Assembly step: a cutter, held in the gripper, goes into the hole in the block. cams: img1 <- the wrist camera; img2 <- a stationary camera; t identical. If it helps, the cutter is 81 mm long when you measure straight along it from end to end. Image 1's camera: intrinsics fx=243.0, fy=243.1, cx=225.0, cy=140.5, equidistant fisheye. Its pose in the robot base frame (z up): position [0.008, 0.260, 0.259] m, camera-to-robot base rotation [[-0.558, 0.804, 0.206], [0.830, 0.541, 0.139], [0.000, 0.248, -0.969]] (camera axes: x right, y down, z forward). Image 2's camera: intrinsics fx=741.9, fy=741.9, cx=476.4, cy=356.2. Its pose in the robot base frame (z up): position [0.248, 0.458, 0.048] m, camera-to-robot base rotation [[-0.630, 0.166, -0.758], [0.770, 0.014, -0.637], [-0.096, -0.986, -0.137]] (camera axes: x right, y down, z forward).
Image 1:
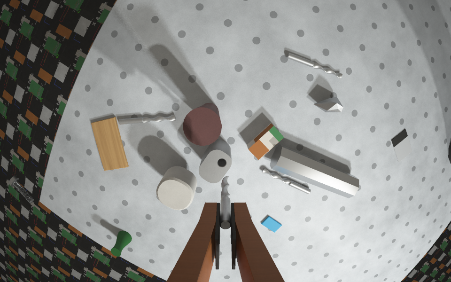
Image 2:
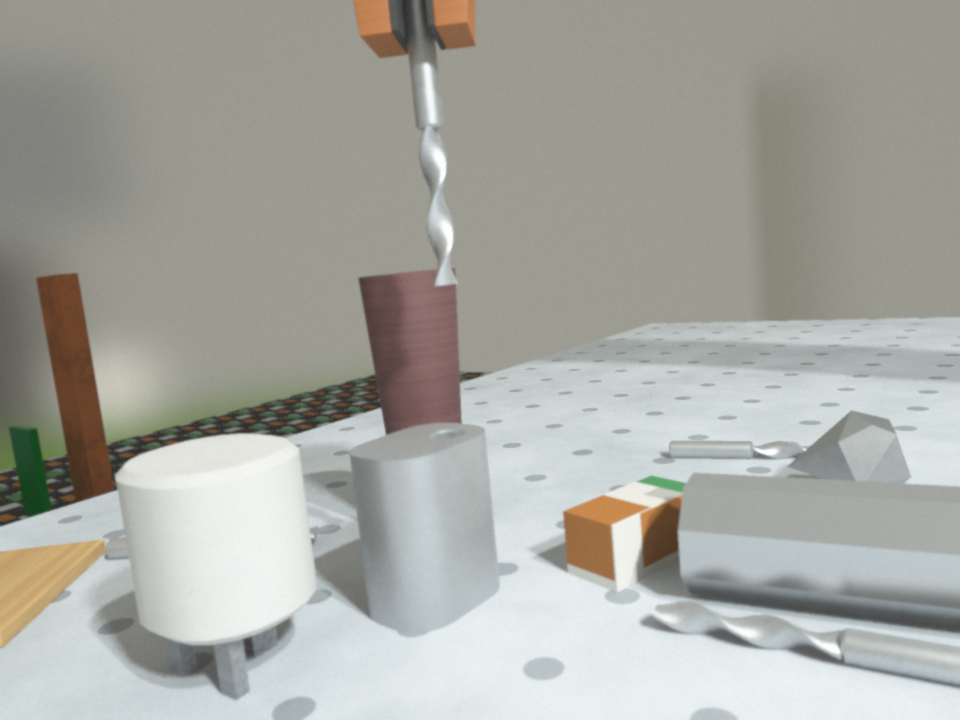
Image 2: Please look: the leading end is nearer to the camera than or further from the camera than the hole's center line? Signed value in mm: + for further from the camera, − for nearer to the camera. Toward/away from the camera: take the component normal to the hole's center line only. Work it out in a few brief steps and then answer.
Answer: Image 2: leading end at (445, 284), hole at (447, 433)
Image 1: leading end at (225, 178), hole at (221, 162)
Let g be the gap along the axis, d the offset away from image 2's camera, and s the offset to the right in image 2
s ≈ 4.1 mm
In image 2 it looks 43.2 mm out along the axis: 0.97 g + 0.23 d = 43.2
In image 1 it looks 15.2 mm out along the axis: 0.33 g - 0.92 d - 0.18 s = 15.2
Solving: g = 44.8 mm, d = -1.2 mm
So: -1.2
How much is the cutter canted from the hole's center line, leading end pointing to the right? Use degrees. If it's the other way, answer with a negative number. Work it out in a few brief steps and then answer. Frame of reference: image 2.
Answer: Leading end at (445, 284)
50 mm back along its center line: (427, 108)
If it were straight, that would be at (427, 108)
The difference has a component of 0.0 px to the left
At about 3.53 px/mm, that's 0.0 / 3.53 = 0.0 mm
Its back end leans asin(0.0 / 50) = 0° that way
So: 0
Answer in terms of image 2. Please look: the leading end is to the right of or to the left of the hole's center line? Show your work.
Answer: Leading end at (445, 284), hole at (447, 433)
Gap along the axis ≈ 44.7 mm
Pushed straight in, it lands at (460, 433)
Its miss has a component of 13.7 px to the right
Scale that way ≈ 3.32 px/mm
Offset = 13.7 / 3.32 = 4.1 mm
So: right
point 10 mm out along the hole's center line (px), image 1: (221, 165)
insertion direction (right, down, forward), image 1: [0.00, -0.25, 0.97]
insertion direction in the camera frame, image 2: [0.10, 0.99, 0.14]
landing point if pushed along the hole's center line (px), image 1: (225, 163)
